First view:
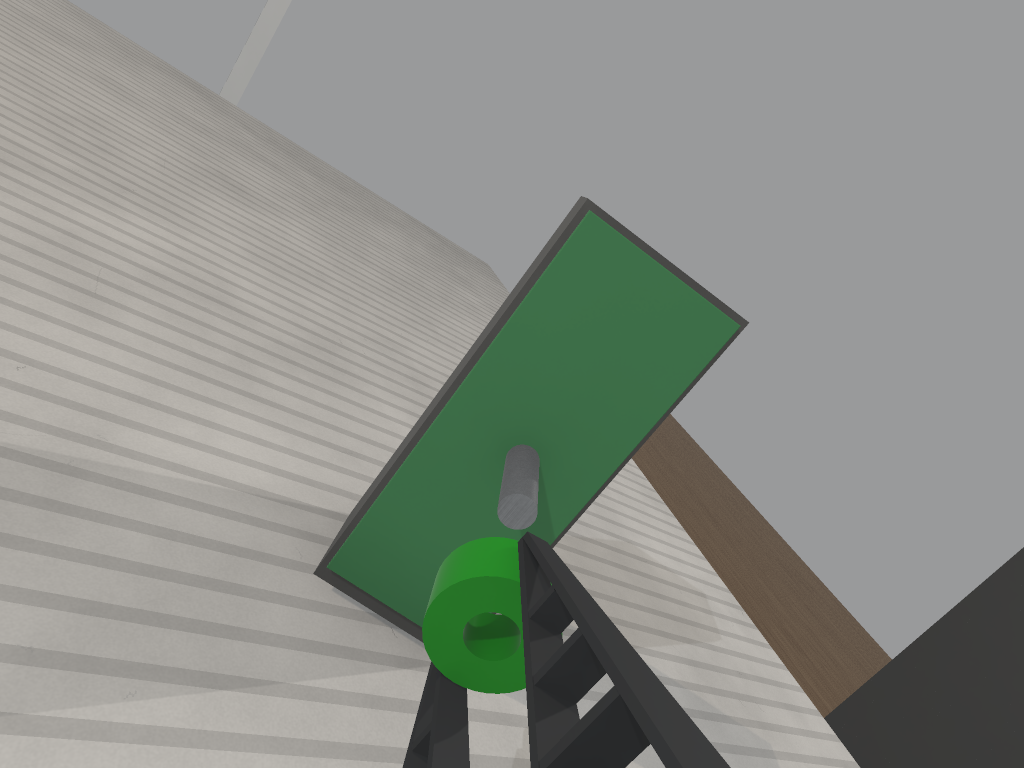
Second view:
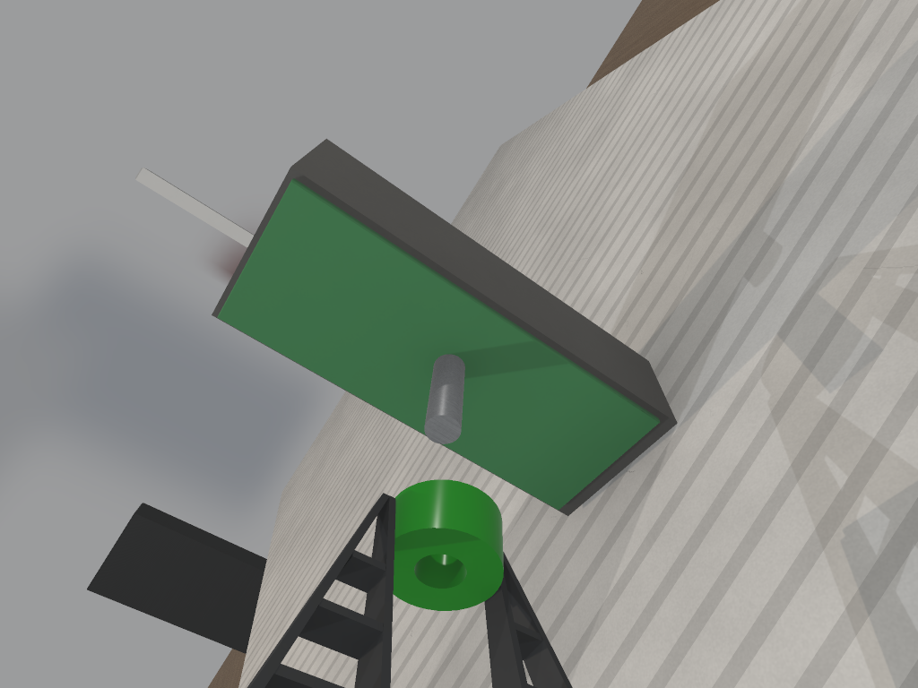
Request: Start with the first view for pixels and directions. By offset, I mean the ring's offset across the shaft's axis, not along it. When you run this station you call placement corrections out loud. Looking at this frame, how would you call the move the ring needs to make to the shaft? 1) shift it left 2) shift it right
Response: 2
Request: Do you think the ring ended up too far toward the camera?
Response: No
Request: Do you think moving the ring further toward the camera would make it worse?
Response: No
